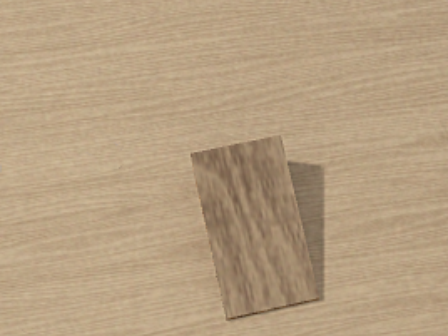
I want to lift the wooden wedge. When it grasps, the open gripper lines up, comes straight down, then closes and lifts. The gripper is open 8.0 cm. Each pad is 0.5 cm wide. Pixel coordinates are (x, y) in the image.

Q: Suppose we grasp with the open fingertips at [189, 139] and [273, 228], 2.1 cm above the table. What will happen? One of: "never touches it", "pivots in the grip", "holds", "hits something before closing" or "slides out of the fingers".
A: slides out of the fingers
